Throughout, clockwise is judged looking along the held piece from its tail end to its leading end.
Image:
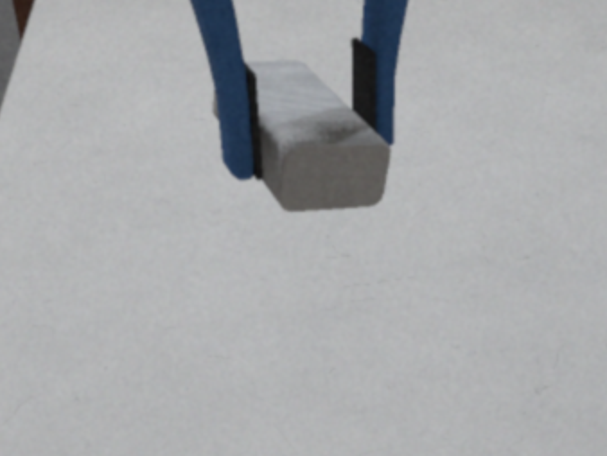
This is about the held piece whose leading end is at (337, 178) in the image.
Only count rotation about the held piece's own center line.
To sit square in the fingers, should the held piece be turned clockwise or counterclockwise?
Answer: Clockwise

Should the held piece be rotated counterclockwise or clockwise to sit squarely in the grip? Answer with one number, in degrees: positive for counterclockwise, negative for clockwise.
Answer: -10

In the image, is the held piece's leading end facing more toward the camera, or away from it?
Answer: Toward
